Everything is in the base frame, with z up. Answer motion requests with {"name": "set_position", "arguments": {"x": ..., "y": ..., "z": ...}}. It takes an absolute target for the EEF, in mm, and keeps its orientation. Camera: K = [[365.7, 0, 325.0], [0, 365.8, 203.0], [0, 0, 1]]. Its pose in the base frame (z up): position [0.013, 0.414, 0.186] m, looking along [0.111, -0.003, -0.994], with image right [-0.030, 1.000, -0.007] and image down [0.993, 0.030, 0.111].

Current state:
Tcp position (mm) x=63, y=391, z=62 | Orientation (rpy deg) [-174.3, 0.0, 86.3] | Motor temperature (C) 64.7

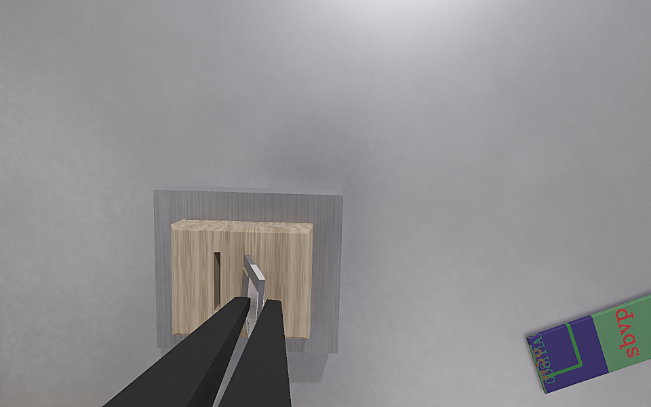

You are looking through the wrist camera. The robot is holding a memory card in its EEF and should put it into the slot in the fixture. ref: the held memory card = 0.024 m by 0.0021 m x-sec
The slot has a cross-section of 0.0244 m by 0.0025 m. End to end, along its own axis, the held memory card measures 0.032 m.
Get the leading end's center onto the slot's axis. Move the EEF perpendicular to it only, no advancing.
{"name": "set_position", "arguments": {"x": 63, "y": 380, "z": 62}}
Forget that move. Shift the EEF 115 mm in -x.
{"name": "set_position", "arguments": {"x": -52, "y": 391, "z": 62}}
